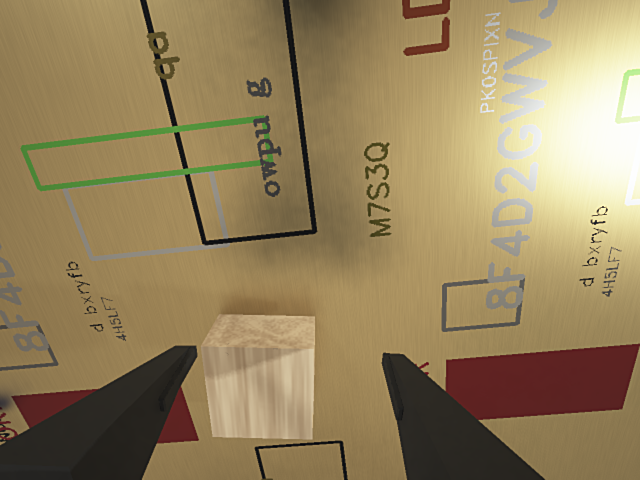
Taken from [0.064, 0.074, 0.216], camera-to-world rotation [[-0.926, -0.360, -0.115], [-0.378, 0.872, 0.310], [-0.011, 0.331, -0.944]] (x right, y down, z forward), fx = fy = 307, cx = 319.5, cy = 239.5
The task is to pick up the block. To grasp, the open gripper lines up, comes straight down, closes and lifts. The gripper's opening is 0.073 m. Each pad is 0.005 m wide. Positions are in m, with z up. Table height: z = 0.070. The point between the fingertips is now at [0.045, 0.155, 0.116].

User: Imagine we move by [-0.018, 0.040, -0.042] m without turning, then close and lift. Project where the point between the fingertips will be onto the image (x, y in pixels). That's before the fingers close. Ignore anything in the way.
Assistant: [302, 367]

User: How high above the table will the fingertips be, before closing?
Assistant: 0.004 m

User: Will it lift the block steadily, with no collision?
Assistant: No
